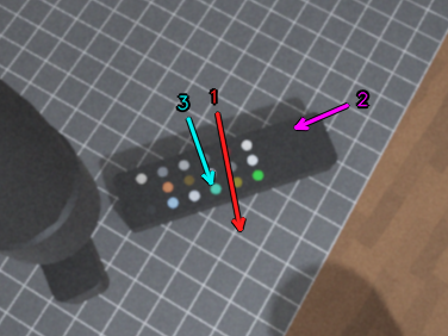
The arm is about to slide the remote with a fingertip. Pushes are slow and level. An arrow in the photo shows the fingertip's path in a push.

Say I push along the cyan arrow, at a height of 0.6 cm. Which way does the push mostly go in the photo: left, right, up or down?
down

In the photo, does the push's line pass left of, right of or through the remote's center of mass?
Left of it

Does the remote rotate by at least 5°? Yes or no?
Yes
